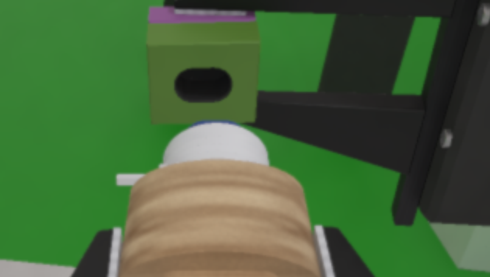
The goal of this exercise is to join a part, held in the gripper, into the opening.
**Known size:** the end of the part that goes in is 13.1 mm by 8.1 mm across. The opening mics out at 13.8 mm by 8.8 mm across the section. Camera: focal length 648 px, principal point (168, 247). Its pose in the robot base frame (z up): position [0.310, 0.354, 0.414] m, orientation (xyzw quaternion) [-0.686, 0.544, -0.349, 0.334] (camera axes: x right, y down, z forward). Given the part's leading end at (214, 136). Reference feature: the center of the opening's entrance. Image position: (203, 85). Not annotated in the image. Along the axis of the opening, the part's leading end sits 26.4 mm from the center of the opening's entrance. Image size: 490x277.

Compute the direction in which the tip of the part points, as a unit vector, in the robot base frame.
[0.98, 0.14, 0.13]
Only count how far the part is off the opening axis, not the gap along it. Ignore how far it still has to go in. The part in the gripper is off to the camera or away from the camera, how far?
To the camera, 1.8 mm.
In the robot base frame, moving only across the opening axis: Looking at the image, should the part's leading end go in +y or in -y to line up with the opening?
+y
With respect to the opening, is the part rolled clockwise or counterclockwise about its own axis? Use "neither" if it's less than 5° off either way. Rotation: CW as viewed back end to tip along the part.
neither
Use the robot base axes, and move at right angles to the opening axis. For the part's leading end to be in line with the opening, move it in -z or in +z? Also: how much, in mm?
-z, 2.1 mm
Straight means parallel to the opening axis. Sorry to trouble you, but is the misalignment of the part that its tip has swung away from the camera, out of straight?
Yes
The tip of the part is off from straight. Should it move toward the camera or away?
toward
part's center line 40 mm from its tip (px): (217, 251)
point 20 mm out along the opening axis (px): (205, 128)
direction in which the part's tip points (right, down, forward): [0.04, -0.64, 0.77]
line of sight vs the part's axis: 29.8°
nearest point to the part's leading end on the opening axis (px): (206, 143)
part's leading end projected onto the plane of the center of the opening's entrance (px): (210, 78)
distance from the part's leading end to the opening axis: 2.7 mm
